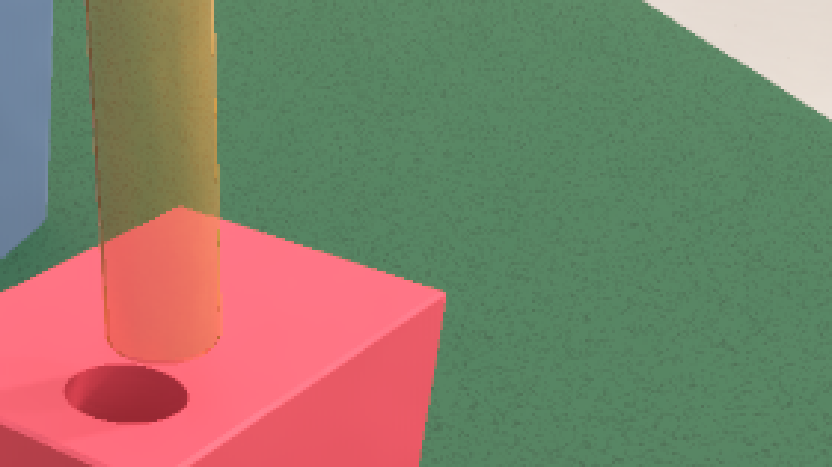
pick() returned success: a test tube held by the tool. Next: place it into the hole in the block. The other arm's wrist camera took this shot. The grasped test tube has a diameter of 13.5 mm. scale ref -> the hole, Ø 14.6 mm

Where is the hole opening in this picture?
[126, 393]

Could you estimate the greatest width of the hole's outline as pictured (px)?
124

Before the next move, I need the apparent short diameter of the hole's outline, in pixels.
60

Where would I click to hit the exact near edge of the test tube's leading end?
[162, 365]

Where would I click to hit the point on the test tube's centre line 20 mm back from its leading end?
[156, 181]

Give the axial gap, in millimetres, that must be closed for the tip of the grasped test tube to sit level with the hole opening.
6.1 mm

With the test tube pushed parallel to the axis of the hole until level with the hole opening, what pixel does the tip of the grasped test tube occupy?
[160, 385]

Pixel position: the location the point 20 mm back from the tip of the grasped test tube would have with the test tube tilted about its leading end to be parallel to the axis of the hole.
[175, 179]

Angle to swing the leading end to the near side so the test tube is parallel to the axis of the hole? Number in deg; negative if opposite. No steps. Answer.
1

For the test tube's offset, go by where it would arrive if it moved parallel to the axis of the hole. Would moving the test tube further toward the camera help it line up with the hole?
Yes

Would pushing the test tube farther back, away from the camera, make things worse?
Yes

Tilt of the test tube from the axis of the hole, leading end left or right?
Right

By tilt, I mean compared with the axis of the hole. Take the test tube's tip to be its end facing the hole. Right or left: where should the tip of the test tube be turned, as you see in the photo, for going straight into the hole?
left

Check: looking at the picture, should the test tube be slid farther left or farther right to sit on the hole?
Farther left

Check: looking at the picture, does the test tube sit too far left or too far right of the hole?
Too far right
